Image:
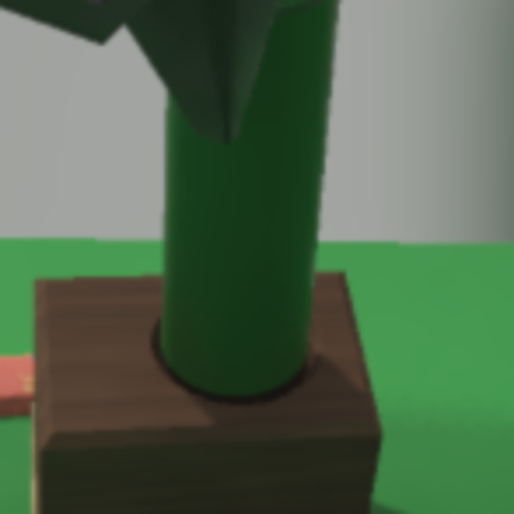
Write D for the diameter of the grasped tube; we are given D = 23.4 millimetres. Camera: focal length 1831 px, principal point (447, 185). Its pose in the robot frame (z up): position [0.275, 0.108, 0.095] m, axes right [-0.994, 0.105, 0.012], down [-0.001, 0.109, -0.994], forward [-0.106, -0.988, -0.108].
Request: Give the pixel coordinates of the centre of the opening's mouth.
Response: (237, 343)
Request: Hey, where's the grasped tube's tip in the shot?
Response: (235, 340)
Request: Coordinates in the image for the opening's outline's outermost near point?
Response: (232, 398)
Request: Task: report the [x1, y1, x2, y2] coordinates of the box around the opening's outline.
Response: [159, 292, 313, 398]
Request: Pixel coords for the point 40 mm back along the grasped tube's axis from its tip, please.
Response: (245, 149)
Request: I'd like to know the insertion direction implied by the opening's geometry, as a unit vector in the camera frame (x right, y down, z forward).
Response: [-0.14, 0.78, 0.61]
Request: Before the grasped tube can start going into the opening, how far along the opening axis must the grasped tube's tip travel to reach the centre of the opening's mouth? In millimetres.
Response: 2.4 mm
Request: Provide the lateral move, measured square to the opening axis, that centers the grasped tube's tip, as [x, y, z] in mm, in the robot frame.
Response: [-0.5, -1.6, 1.0]
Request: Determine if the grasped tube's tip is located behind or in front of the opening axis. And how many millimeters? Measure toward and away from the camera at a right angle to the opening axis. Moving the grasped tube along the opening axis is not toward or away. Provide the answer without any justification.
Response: in front, 1.9 mm
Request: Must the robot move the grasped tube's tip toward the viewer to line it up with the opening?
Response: no
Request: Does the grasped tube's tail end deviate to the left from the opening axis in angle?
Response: yes
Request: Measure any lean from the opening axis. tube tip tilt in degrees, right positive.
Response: 2
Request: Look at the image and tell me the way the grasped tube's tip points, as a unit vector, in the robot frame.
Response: [0.04, -0.57, -0.82]
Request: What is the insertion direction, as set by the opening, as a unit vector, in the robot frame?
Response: [0.07, -0.53, -0.84]
